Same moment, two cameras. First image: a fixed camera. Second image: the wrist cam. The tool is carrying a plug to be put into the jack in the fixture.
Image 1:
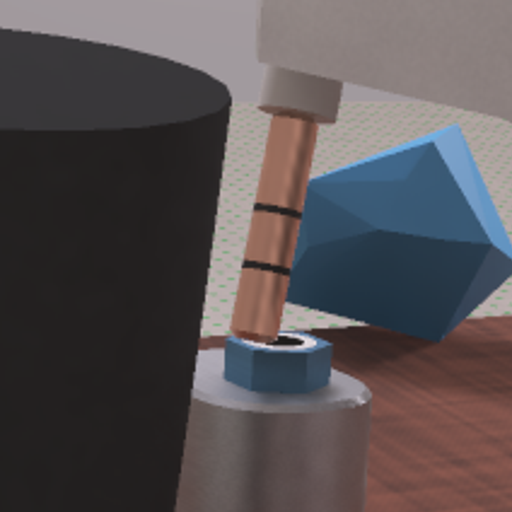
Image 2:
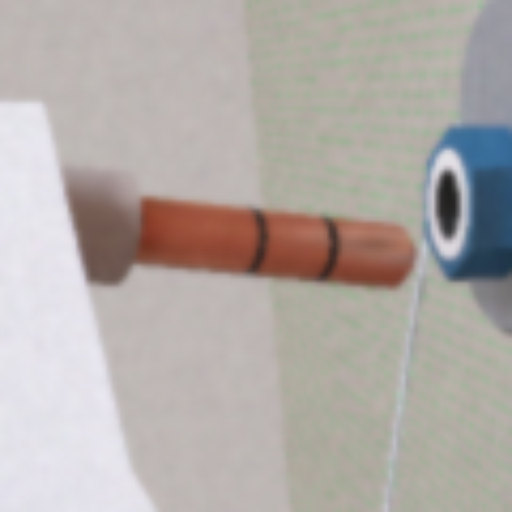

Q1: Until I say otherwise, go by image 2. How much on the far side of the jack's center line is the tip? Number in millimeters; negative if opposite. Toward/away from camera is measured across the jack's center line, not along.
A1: 8.2
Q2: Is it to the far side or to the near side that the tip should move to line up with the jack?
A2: Near side
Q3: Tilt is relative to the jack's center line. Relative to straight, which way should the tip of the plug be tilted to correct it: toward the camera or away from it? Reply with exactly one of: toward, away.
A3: toward
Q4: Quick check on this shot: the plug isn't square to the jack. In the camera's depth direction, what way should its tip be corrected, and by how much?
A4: Toward the camera, 15°
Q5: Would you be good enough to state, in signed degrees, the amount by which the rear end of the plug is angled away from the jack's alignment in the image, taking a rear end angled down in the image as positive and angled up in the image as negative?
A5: -7°
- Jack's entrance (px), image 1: (279, 341)
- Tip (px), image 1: (252, 341)
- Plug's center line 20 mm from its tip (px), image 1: (281, 189)
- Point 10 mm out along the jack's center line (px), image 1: (283, 267)
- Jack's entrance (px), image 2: (448, 204)
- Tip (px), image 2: (402, 257)
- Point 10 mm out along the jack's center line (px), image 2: (340, 208)
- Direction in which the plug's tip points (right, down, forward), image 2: [0.94, 0.08, 0.33]
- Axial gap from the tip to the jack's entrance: 1.8 mm
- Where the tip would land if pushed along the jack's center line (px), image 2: (419, 257)
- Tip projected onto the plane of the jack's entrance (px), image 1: (251, 354)
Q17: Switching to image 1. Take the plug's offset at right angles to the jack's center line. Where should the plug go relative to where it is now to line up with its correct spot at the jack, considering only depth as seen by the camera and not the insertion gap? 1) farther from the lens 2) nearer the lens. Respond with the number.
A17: 1
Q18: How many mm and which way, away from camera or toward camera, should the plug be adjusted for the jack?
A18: 8.8 mm away from the camera.
